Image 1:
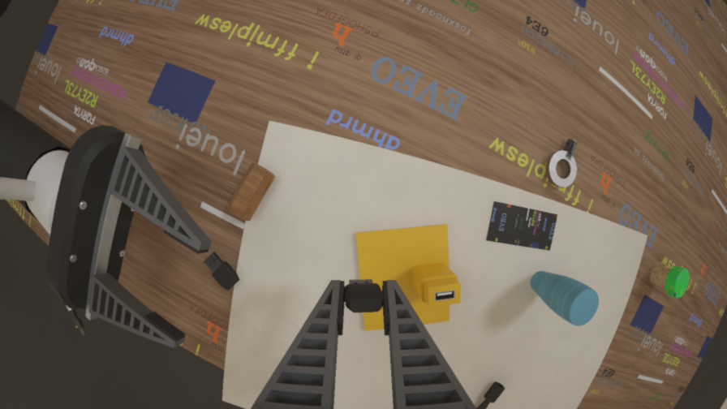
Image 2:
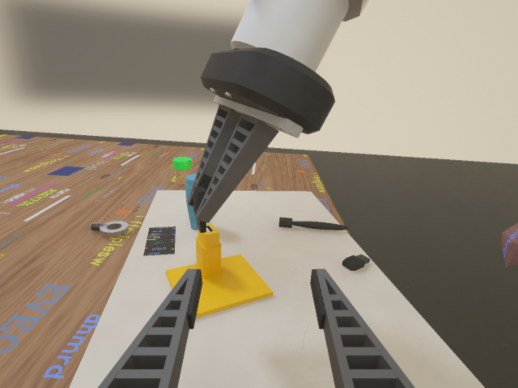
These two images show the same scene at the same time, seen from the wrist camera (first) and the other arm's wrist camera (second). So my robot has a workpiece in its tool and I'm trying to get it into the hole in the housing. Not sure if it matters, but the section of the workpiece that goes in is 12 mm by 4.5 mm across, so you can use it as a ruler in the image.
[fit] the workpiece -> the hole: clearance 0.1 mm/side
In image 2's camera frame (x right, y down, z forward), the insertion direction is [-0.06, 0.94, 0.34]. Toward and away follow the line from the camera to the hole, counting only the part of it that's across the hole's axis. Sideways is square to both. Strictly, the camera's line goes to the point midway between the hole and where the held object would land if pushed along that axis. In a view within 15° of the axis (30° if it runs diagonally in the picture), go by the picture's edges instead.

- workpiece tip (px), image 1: (360, 283)
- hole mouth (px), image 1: (444, 295)
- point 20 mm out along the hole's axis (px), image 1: (453, 307)
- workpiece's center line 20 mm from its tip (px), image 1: (363, 296)
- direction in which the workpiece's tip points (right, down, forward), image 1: [-0.08, -0.07, 0.99]
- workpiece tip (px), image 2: (201, 229)
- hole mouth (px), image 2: (208, 228)
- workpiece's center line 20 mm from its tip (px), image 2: (200, 203)
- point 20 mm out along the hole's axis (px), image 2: (208, 208)
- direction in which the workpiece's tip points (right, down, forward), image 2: [-0.03, 0.96, 0.29]
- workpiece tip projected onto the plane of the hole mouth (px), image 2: (201, 263)
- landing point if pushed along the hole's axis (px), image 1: (359, 268)

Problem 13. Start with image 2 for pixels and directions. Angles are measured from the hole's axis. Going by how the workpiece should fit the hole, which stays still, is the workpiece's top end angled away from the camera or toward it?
The top end is angled 3 degrees away from the camera.

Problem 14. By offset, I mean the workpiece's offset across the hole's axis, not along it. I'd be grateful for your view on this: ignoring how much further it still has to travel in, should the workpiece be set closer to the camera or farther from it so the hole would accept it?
farther

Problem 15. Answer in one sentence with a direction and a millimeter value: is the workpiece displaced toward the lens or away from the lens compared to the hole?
It is displaced 57.0 mm toward the lens.

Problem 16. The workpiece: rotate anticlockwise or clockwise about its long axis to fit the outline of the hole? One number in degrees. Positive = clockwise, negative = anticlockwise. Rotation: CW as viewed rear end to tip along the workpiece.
-5

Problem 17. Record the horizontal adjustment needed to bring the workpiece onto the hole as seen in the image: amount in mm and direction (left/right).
5.7 mm right

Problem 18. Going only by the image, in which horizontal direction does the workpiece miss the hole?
Leftward

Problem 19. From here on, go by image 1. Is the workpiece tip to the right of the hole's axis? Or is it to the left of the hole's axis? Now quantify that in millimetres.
41.1 mm left

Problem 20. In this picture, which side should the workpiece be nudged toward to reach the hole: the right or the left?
It should be nudged toward the right.
